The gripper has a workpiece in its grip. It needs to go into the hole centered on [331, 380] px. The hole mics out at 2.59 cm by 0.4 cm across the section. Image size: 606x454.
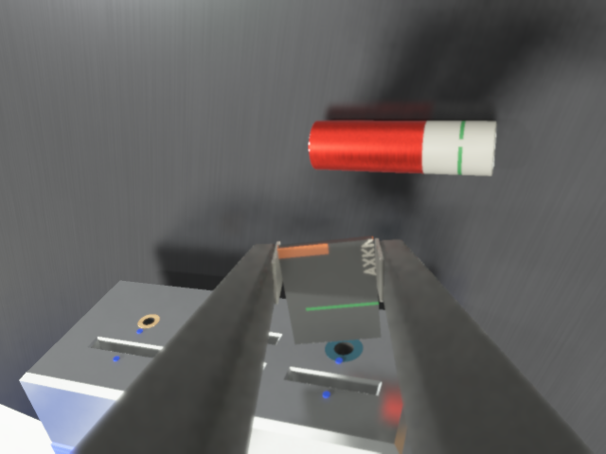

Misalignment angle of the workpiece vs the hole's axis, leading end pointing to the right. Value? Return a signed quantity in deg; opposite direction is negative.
1.2
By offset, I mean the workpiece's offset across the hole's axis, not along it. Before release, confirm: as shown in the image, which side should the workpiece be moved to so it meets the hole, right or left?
Left
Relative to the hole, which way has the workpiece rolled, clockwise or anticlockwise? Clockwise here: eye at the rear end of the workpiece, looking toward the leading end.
Anticlockwise
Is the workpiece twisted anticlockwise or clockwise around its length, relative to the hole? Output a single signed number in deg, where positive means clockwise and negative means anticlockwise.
-16.6
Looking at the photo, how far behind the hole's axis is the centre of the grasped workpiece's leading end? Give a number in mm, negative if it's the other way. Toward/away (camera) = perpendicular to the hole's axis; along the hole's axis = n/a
5.8
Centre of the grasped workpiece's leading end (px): (337, 339)
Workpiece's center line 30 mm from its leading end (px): (325, 249)
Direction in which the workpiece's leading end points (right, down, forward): [0.14, 0.85, 0.51]
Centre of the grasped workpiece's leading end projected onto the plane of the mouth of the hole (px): (340, 364)
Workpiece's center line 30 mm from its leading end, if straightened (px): (327, 248)
